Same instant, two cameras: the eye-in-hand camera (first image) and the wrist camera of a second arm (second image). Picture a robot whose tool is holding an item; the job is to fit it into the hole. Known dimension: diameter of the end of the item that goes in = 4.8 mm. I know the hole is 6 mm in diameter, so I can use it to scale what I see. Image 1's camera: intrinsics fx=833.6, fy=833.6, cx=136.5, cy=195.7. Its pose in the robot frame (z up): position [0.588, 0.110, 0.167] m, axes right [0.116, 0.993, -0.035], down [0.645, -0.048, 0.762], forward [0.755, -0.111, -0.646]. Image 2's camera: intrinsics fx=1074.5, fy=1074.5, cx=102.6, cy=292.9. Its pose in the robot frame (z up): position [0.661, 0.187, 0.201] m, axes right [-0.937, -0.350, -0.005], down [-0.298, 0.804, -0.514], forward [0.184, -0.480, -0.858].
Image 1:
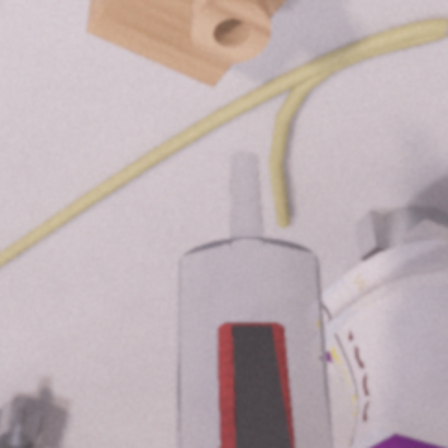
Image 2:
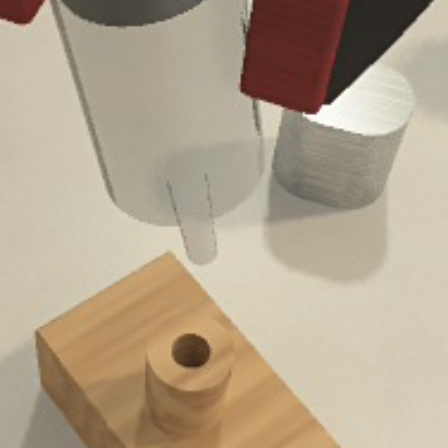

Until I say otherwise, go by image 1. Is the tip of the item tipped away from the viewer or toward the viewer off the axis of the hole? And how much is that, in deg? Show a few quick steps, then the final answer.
Tip at [244, 157]
20 mm back along its center line: [248, 288]
If it were straight, that would be at [251, 272]
The difference has a component of 19.1 px away from the viewer
At about 4.37 px/mm, that's 19.1 / 4.37 = 4.4 mm
Its tail end leans asin(4.4 / 20) = 13° that way, so its tip points toward the viewer
Final answer: toward, 13°
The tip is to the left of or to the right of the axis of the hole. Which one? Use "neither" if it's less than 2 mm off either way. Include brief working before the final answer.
Tip at [244, 157], hole at [231, 33]
Gap along the axis ≈ 28.0 mm
Pushed straight in, it lands at [236, 33]
Its miss has a component of 5.0 px to the right
Scale that way ≈ 6.1 px/mm
Offset = 5.0 / 6.1 = 0.8 mm
Final answer: neither
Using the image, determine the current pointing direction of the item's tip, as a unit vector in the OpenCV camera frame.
[0.03, -0.89, 0.46]
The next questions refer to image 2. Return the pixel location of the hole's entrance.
[190, 351]
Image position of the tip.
[202, 253]
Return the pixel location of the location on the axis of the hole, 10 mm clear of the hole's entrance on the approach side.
[195, 318]
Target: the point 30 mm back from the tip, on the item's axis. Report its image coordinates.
[166, 79]
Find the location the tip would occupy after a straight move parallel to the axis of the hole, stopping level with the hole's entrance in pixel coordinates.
[188, 355]
